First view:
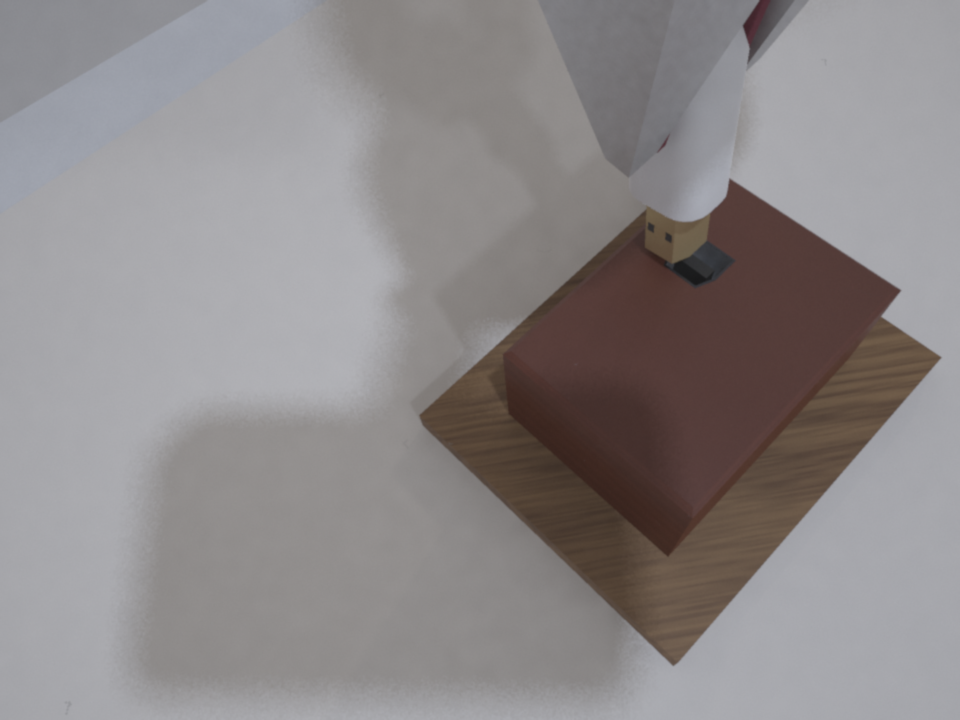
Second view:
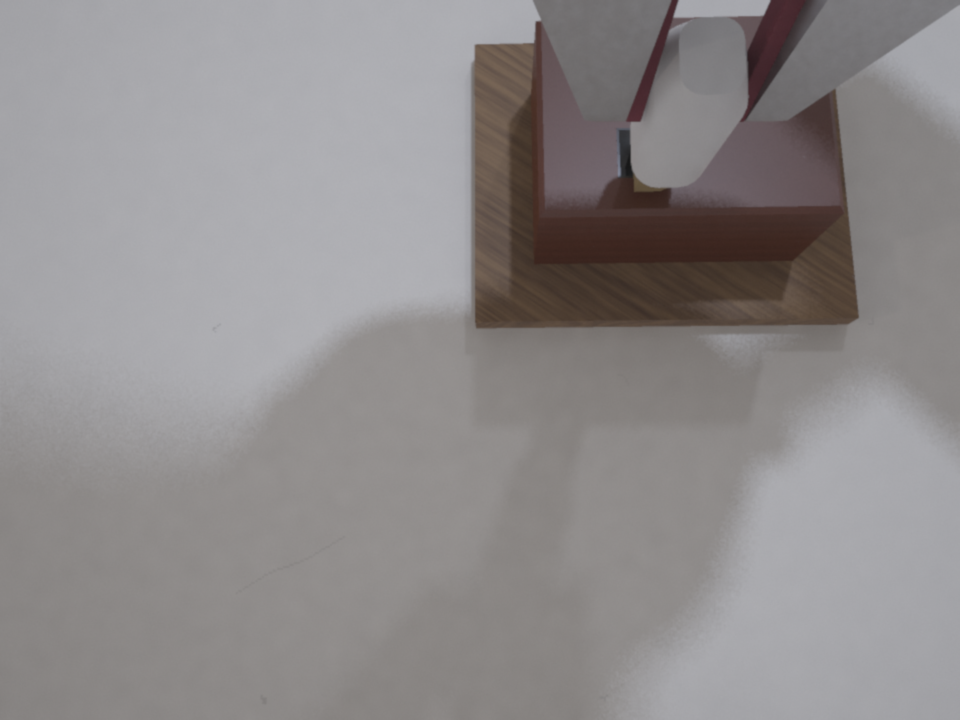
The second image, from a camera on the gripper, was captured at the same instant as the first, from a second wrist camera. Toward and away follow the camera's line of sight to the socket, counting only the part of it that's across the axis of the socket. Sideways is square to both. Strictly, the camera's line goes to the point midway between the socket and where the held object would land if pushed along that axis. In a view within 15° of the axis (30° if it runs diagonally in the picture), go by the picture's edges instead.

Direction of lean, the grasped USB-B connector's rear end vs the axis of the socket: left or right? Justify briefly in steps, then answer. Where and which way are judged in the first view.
Bottom at [672, 243]
20 mm back along its center line: [680, 149]
If it were straight, that would be at [693, 161]
The difference has a component of 16.0 px left
At about 7.08 px/mm, that's 16.0 / 7.08 = 2.3 mm
Its rear end leans asin(2.3 / 20) = 7° that way, so its bottom points right
=> left

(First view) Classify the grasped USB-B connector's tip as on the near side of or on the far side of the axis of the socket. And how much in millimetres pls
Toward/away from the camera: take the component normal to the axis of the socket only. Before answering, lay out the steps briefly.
The first view: bottom at [672, 243], socket at [696, 260]
The second view: bottom at [654, 168], socket at [642, 152]
Let g be the gap along the axis, d the offset away from the first view's camera, and s the offset to the right in the first view
s ≈ -4.5 mm
In the first view it looks 1.7 mm out along the axis: 0.58 g + 0.82 d + 0.02 s = 1.7
In the second view it looks -1.8 mm out along the axis: 0.47 g - 0.65 d + 0.6 s = -1.8
Solving: g = 2.5 mm, d = 0.4 mm
=> 0.4 mm to the far side

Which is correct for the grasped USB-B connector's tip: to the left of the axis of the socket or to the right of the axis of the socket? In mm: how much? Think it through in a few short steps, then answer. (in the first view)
Bottom at [672, 243], socket at [696, 260]
Gap along the axis ≈ 2.4 mm
Pushed straight in, it lands at [670, 251]
Its miss has a component of 27.2 px left
Scale that way ≈ 6.1 px/mm
Offset = 27.2 / 6.1 = 4.5 mm
=> 4.5 mm left

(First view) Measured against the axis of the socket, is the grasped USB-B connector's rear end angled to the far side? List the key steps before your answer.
If it were straight, the grasped USB-B connector would be seen about 36° from end-on
It's seen about 42° from end-on
Its rear end leans 42 - 36 = 6° to the far side, so its bottom points to the near side
=> yes

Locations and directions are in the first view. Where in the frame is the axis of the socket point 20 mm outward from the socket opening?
[720, 182]

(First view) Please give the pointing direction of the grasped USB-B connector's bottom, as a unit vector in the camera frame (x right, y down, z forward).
[0.15, 0.55, 0.82]

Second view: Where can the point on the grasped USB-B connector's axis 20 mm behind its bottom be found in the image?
[676, 126]

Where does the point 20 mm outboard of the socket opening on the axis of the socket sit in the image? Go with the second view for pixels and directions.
[665, 90]

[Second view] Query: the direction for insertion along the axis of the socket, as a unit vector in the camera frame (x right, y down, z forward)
[0.03, 0.20, 0.98]

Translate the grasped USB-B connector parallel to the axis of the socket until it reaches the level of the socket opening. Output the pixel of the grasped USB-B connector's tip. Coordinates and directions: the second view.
[652, 174]
